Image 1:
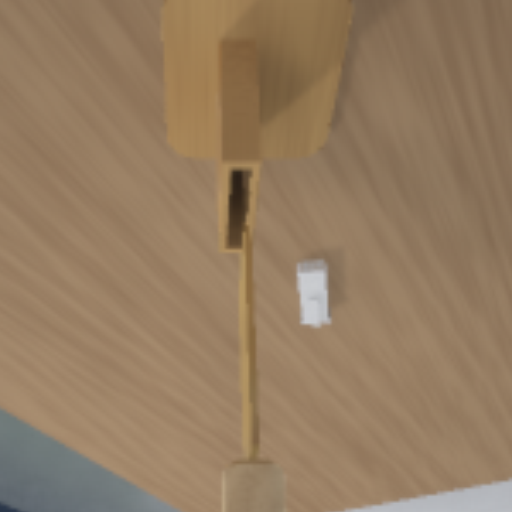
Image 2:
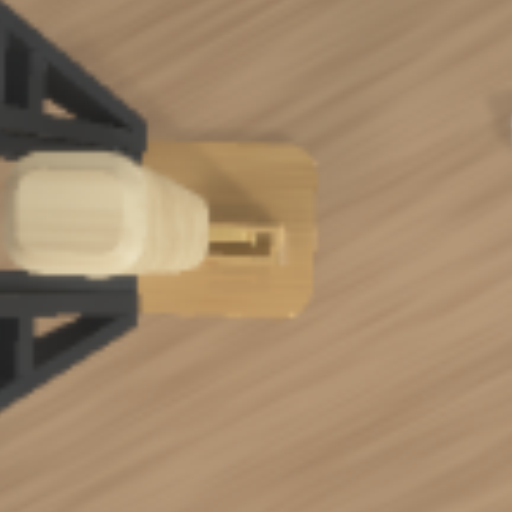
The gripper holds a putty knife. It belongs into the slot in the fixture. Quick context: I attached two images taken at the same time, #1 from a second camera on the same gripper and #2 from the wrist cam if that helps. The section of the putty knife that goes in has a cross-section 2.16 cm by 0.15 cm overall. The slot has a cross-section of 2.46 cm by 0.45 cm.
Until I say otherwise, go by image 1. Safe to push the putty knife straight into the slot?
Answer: Yes. It's lined up and straight, so push it straight in.
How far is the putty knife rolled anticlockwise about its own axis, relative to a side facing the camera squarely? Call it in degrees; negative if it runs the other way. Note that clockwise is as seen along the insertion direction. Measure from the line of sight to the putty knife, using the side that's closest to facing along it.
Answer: -5
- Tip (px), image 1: (243, 244)
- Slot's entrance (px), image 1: (238, 211)
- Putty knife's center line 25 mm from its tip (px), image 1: (247, 341)
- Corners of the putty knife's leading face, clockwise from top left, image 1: (244, 222), (247, 222), (243, 264), (240, 264)
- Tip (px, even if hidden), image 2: (204, 237)
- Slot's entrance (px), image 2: (211, 243)
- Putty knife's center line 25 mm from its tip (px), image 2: (188, 234)
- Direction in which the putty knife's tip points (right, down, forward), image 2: [0.15, 0.03, 0.99]
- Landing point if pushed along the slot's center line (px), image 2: (209, 238)
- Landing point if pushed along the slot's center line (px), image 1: (242, 210)
